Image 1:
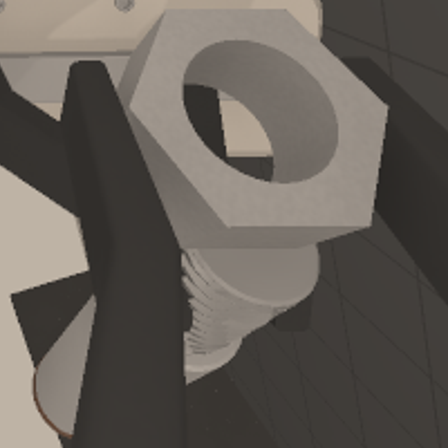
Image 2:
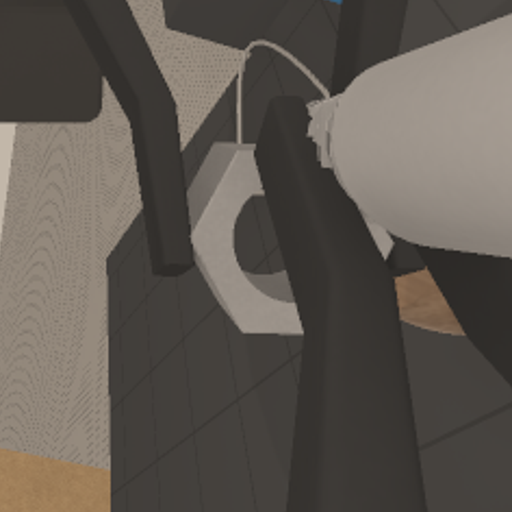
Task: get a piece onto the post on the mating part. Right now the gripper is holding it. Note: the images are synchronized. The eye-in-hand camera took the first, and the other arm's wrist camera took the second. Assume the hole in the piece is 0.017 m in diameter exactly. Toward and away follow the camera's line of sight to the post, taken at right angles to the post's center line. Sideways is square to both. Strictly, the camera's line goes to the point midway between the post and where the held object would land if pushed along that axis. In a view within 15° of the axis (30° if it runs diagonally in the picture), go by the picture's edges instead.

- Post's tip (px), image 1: [252, 237]
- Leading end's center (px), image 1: [206, 144]
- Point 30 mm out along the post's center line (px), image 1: [394, 115]
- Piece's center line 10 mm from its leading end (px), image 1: [243, 118]
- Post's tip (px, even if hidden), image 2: [308, 162]
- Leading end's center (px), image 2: [291, 241]
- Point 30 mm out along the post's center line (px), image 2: [241, 169]
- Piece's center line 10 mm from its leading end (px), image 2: [267, 226]
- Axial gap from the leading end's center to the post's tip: 2.4 mm
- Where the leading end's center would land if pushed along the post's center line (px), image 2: [298, 242]
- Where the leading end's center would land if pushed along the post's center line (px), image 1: [200, 152]
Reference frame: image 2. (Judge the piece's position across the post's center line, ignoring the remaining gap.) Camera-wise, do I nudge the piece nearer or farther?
farther
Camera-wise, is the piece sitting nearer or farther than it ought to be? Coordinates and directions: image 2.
nearer
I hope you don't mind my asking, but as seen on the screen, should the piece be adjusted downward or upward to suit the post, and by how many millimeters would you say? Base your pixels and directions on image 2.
Upward, 11.2 mm
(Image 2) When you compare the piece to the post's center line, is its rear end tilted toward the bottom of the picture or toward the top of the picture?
Up
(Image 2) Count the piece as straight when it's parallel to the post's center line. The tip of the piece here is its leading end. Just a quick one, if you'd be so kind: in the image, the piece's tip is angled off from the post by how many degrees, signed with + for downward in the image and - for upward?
+9°
